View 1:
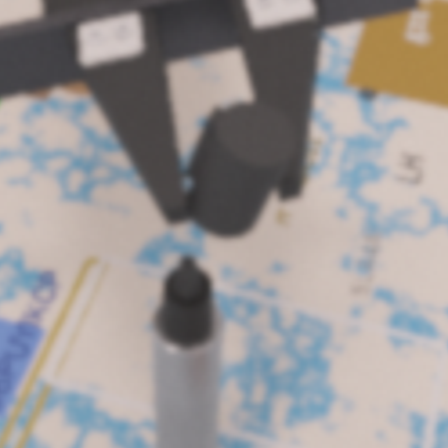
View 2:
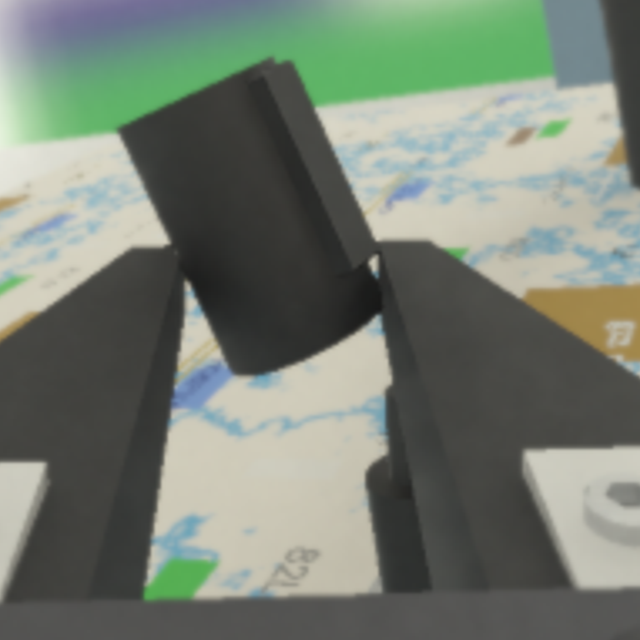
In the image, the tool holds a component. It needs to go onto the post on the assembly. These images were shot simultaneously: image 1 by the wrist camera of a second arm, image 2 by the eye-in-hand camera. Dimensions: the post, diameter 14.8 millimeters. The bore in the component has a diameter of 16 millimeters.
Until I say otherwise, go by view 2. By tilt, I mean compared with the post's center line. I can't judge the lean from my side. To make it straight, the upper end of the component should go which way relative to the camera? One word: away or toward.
toward
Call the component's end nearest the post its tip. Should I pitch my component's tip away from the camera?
Yes.
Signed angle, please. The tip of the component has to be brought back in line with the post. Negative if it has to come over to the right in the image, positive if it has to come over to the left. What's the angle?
13°
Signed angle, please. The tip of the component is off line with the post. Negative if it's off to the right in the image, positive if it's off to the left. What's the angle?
-13°
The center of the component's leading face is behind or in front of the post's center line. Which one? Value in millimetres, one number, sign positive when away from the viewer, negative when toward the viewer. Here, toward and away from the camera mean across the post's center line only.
-6.8
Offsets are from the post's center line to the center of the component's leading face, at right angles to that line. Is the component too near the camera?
Yes
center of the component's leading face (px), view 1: [222, 207]
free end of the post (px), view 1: [188, 260]
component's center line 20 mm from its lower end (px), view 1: [244, 159]
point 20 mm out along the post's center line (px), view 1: [188, 209]
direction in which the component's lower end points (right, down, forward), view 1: [-0.27, 0.62, 0.74]
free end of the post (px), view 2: [402, 388]
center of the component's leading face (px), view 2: [308, 336]
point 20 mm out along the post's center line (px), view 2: [370, 229]
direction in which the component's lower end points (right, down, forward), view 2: [0.42, 0.91, 0.05]
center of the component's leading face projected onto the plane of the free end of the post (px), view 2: [328, 428]
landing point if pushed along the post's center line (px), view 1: [220, 235]
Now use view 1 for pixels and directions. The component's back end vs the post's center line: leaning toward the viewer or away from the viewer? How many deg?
4° toward
